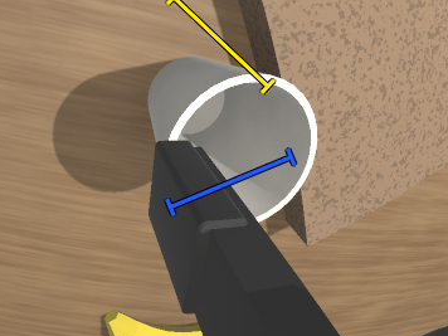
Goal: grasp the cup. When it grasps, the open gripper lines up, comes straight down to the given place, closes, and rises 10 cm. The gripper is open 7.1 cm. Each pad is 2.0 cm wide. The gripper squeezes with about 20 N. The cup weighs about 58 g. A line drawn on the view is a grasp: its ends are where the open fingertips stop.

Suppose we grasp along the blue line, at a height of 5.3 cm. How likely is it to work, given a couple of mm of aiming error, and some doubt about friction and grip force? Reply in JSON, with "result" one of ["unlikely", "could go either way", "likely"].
{"result": "unlikely"}
